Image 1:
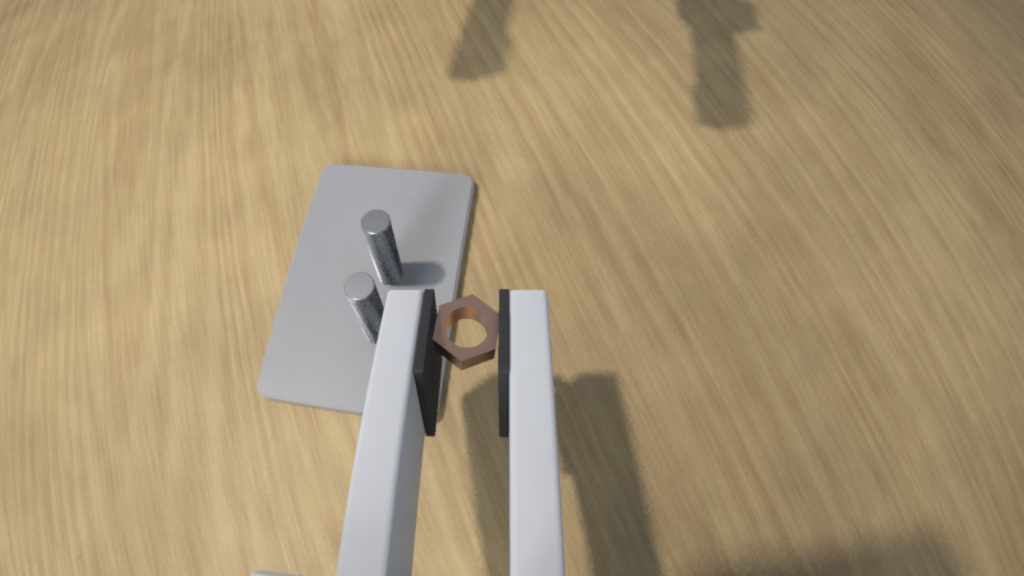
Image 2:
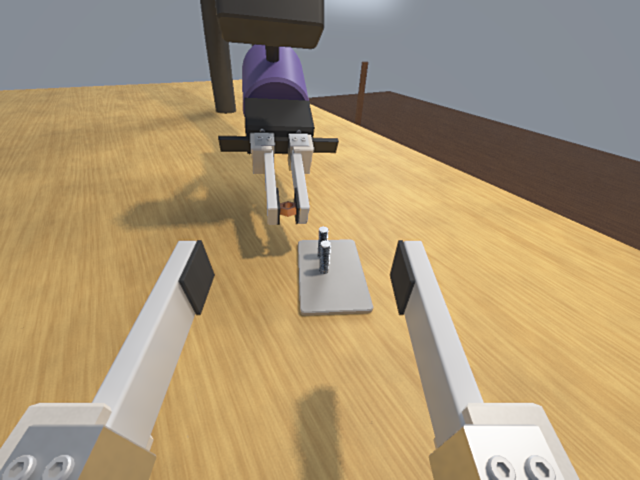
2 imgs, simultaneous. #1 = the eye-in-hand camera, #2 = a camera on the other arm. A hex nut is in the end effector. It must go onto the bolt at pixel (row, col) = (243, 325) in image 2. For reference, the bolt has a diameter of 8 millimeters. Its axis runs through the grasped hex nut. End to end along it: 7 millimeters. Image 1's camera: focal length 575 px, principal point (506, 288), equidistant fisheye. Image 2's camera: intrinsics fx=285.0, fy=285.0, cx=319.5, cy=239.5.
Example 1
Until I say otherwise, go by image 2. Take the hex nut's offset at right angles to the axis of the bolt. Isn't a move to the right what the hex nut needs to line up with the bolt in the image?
Yes

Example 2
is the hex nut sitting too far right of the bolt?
no

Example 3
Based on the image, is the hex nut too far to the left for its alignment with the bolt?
Yes

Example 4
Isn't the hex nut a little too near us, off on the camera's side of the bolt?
No
